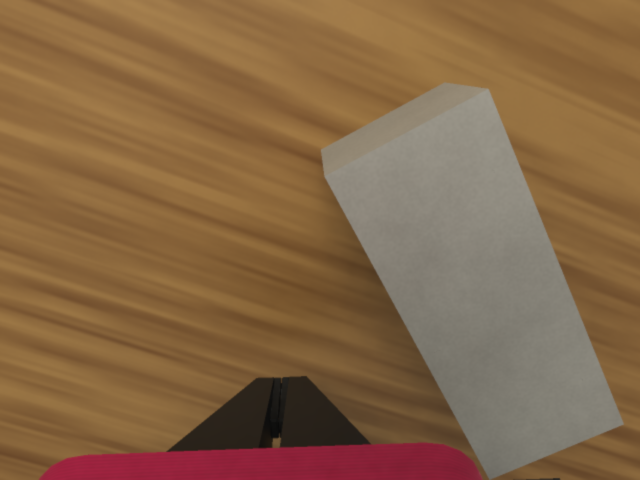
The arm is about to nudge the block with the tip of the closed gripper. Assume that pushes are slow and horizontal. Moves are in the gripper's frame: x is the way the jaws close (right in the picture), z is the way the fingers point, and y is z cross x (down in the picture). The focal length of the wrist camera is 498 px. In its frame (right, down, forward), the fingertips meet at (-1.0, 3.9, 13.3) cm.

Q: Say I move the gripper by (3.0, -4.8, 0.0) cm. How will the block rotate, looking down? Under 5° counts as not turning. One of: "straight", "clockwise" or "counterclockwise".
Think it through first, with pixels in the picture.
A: The push goes from (282, 385) to (400, 211).
In the picture, it goes mostly up.
The center of mass is at (467, 282). Projected to the push's height, it's at (462, 275).
The push's line passes left of the center of mass.
Pushing up, left of the center of mass, turns it clockwise.
Answer: clockwise
